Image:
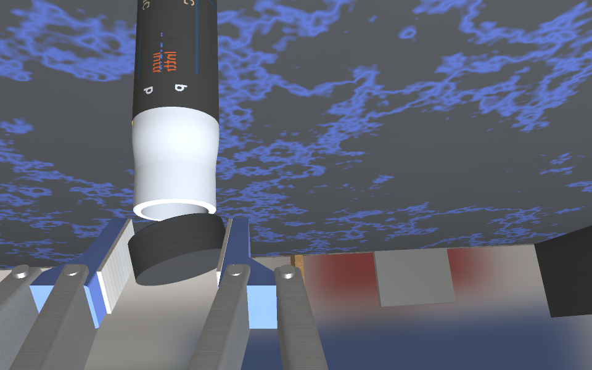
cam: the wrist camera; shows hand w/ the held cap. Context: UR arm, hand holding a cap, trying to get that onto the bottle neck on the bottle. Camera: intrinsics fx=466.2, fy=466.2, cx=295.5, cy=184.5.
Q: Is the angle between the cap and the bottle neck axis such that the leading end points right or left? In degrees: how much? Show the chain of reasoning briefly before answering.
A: Leading end at [176, 233]
10 mm back along its center line: [183, 259]
If it were straight, that would be at [176, 260]
The difference has a component of 7.1 px right
At about 2.9 px/mm, that's 7.1 / 2.9 = 2.4 mm
Its rear end leans asin(2.4 / 10) = 14° that way, so its leading end points left
=> 14 degrees left
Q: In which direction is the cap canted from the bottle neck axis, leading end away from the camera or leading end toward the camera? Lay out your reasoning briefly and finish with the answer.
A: If it were straight, the cap would be seen about 77° from end-on
It's seen about 71° from end-on
Its rear end leans 77 - 71 = 6° toward the camera, so its leading end points away from the camera
=> Away
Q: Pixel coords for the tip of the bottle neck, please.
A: [175, 212]
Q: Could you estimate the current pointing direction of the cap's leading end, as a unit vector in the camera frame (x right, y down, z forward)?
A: [-0.33, -0.88, 0.34]
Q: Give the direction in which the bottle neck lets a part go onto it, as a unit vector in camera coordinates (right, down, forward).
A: [-0.07, -0.95, 0.31]
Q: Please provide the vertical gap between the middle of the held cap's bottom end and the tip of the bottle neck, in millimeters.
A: 7.5
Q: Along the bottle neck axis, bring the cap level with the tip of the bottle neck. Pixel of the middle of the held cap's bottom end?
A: [176, 213]
